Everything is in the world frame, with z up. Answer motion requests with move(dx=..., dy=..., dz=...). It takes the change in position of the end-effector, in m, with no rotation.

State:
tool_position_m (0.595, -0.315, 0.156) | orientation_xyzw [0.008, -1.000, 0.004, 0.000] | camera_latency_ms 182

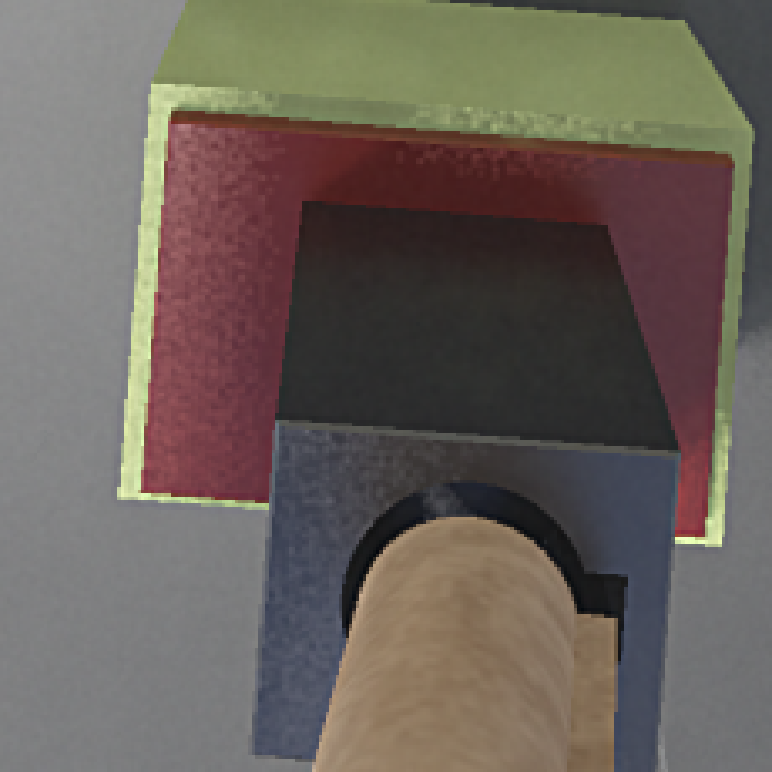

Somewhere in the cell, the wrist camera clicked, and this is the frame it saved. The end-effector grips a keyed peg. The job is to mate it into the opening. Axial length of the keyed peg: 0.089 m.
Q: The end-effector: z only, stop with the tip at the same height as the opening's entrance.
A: move(dx=0.000, dy=0.000, dz=-0.004)
